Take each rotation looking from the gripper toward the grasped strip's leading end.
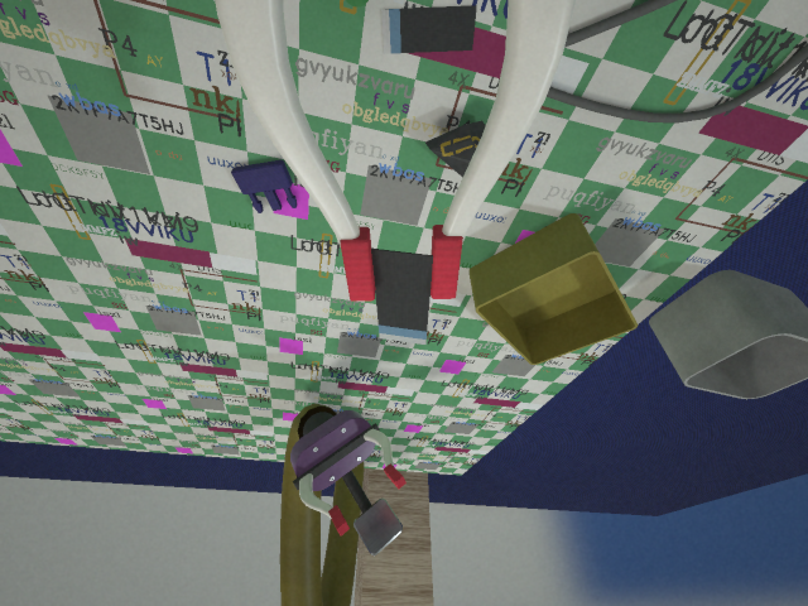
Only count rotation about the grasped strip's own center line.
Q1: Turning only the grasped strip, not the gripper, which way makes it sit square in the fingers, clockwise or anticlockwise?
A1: anticlockwise
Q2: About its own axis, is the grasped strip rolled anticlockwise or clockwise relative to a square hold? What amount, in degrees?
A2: 11° clockwise
